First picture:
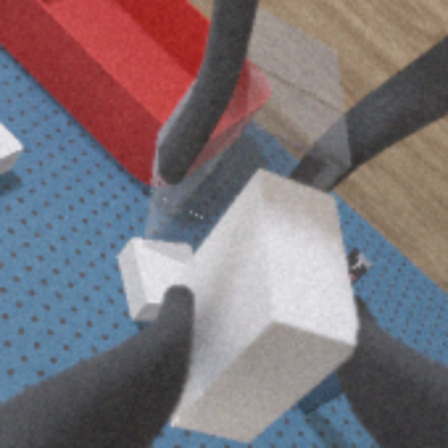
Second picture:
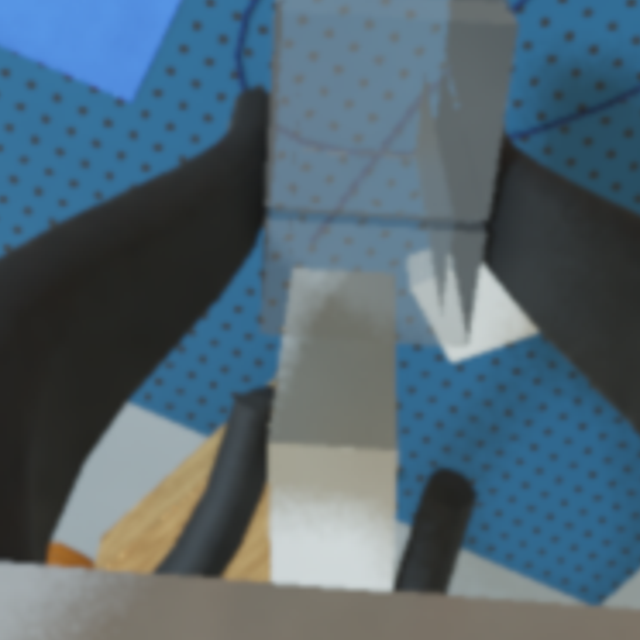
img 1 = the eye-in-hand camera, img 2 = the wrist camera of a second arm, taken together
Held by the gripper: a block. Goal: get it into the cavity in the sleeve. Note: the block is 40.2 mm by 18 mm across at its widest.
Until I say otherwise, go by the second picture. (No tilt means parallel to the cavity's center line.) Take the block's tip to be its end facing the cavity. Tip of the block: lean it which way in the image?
Right
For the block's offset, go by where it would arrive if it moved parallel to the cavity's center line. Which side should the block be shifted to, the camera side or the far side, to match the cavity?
The far side, 7.0 mm.
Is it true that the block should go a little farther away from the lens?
Yes
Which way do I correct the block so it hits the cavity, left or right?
right
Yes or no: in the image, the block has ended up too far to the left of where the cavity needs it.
Yes
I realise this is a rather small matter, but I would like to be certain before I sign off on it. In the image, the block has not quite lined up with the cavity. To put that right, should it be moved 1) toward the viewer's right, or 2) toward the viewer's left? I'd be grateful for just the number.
1
